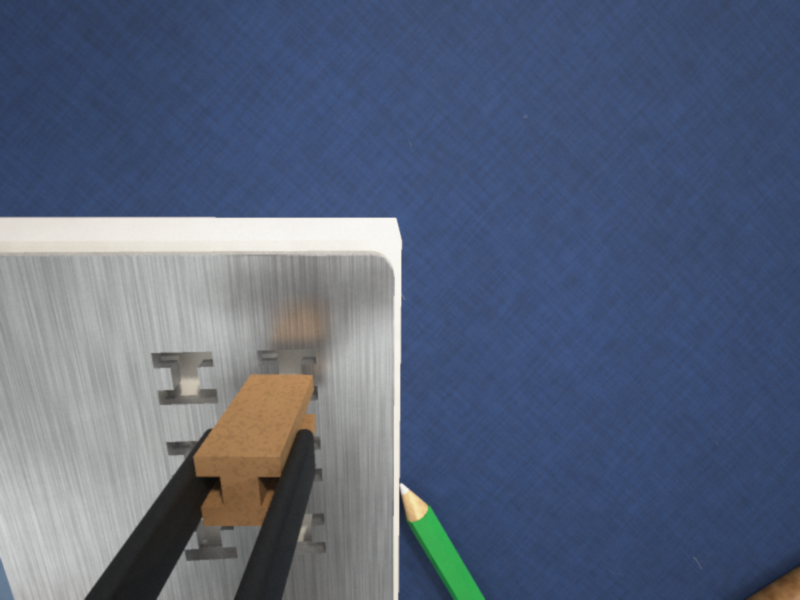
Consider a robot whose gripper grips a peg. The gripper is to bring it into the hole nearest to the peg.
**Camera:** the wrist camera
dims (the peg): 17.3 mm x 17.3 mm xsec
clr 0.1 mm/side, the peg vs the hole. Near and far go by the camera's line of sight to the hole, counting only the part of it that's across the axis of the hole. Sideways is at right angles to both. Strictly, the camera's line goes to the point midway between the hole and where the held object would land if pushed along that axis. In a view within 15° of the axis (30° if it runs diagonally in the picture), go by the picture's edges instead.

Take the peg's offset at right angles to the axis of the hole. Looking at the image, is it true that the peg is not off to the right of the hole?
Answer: No

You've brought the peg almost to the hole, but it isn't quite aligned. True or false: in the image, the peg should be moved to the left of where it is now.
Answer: True

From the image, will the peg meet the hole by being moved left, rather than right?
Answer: Yes

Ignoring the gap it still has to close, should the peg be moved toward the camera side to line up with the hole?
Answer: Yes

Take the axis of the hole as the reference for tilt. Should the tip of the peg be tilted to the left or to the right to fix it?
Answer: The tip should be tilted to the left.

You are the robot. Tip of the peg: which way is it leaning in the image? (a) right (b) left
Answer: a
